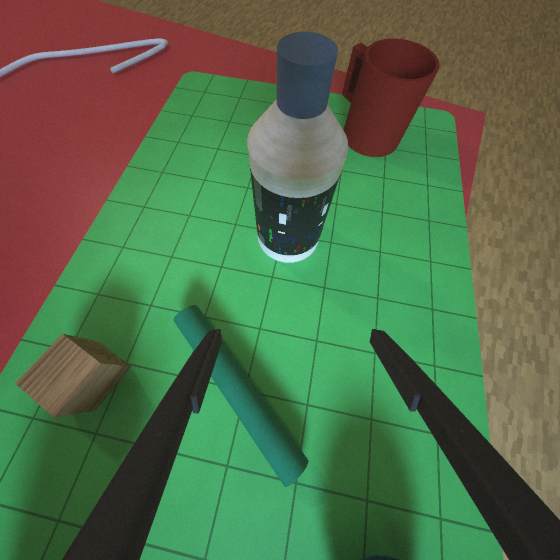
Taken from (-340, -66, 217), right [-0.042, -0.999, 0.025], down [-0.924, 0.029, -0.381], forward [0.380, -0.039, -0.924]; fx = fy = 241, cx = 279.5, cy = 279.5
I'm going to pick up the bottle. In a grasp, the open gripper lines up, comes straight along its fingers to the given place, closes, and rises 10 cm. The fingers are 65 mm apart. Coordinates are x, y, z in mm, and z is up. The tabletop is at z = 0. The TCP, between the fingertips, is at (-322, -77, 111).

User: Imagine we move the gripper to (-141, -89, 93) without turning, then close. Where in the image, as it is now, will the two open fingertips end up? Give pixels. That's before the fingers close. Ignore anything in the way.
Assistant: (252, 106) and (334, 108)

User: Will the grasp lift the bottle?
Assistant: Yes

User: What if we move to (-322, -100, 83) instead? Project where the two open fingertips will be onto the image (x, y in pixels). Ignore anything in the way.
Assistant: (274, 342) and (392, 342)

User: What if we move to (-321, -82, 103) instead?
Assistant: (234, 334) and (372, 334)

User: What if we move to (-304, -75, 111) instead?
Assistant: (218, 294) and (358, 294)

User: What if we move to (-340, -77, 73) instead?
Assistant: (233, 378) and (351, 377)
